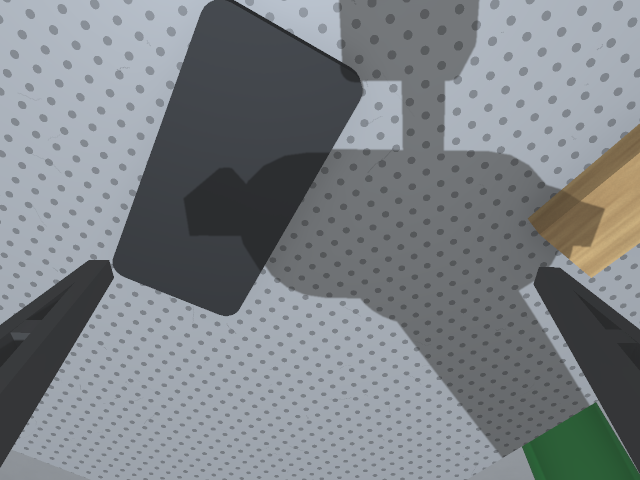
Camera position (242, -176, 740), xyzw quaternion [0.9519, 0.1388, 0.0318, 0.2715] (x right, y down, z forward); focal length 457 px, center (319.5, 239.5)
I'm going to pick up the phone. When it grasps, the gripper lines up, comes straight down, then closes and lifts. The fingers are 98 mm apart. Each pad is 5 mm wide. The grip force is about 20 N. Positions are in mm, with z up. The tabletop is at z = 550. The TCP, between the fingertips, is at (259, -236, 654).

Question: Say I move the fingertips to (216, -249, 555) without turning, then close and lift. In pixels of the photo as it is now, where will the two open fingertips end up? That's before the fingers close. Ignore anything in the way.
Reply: (101, 131) and (335, 134)

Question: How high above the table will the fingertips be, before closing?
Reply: 5 mm

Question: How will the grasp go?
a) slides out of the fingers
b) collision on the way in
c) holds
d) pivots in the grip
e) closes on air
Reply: b

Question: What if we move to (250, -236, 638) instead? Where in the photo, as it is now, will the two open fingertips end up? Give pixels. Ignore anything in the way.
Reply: (101, 224) and (480, 230)

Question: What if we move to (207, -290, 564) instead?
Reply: (69, 219) and (289, 223)

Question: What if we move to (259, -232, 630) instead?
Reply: (147, 207) and (508, 212)

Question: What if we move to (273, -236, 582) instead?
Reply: (230, 165) and (496, 169)

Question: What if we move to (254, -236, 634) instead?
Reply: (123, 221) and (490, 227)
